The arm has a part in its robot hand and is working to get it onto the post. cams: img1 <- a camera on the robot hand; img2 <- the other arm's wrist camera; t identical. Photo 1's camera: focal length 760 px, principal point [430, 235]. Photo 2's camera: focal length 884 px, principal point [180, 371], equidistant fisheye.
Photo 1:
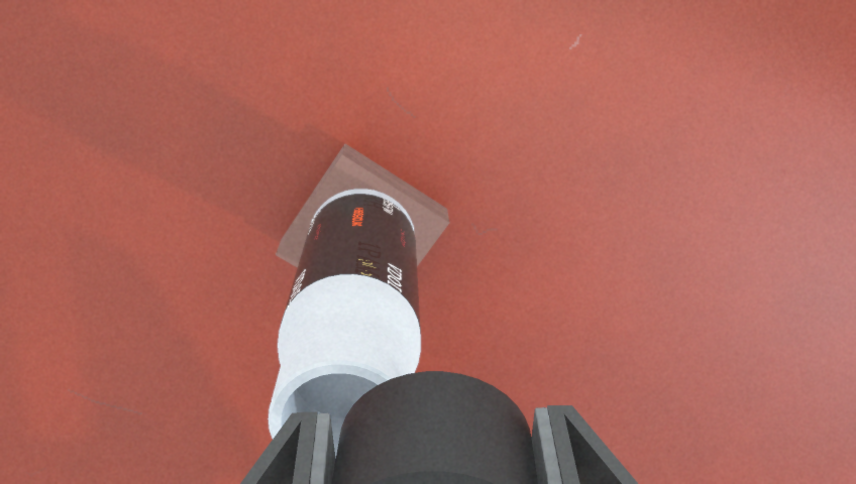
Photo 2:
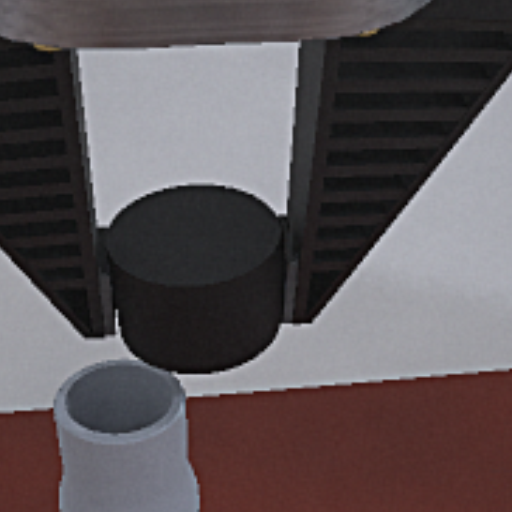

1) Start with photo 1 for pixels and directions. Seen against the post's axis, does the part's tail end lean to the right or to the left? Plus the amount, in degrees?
3° left
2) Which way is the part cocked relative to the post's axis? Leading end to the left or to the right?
right
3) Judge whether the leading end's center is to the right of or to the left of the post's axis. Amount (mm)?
14.9 mm right
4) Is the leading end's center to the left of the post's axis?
no
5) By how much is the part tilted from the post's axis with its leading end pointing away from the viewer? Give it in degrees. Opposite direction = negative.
-6
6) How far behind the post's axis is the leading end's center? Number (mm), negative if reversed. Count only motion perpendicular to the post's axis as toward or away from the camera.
-5.6
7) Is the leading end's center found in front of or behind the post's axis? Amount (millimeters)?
5.6 mm in front
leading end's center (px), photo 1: [435, 445]
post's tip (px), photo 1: [340, 423]
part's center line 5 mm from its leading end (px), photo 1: [435, 471]
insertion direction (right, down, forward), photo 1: [-0.04, -0.38, 0.92]
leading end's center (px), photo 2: [200, 318]
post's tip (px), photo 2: [119, 397]
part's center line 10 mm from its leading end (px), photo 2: [196, 274]
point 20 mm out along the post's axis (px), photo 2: [110, 304]
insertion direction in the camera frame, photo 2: [0.03, 0.79, 0.61]
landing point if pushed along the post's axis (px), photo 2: [201, 375]
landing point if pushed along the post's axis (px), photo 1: [432, 396]
